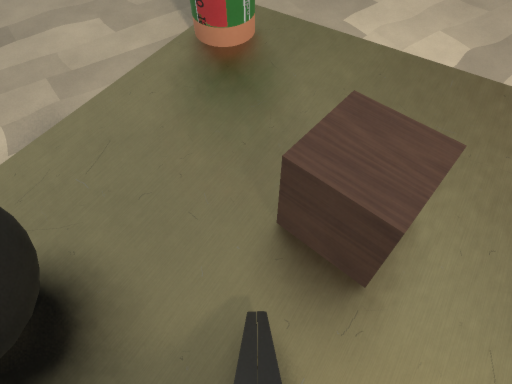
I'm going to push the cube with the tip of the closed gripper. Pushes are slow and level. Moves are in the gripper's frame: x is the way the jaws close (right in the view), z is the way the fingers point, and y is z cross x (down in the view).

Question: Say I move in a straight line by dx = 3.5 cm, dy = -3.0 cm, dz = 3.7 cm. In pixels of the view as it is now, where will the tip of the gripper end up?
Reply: (332, 210)

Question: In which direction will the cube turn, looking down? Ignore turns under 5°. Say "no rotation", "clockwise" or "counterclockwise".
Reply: clockwise
